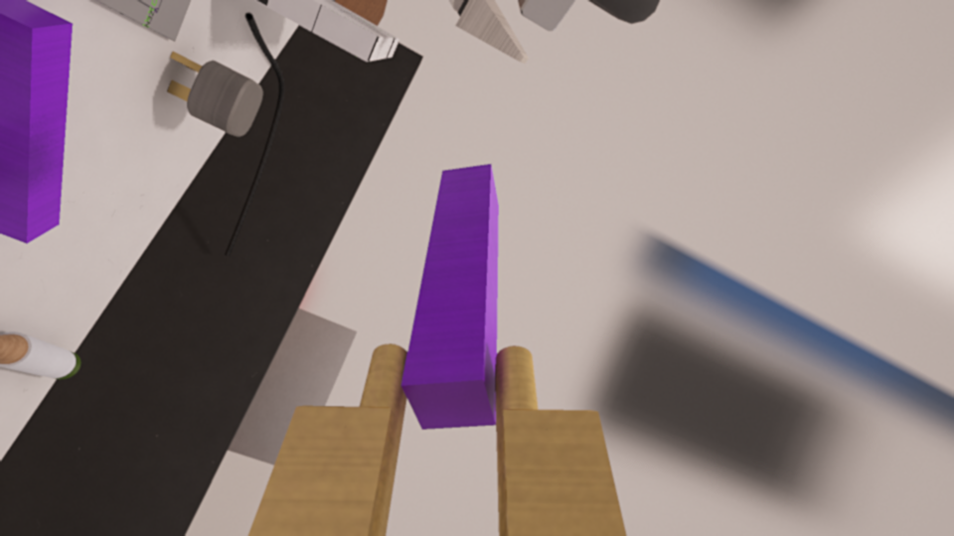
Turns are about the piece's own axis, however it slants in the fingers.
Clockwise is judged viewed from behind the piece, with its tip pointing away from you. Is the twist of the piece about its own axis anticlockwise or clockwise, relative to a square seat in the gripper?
Anticlockwise
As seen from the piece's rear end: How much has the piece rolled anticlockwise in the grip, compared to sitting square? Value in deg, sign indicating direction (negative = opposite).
11
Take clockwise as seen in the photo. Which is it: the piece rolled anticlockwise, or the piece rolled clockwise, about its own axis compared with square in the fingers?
Anticlockwise
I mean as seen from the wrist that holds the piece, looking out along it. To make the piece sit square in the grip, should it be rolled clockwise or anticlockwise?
Clockwise
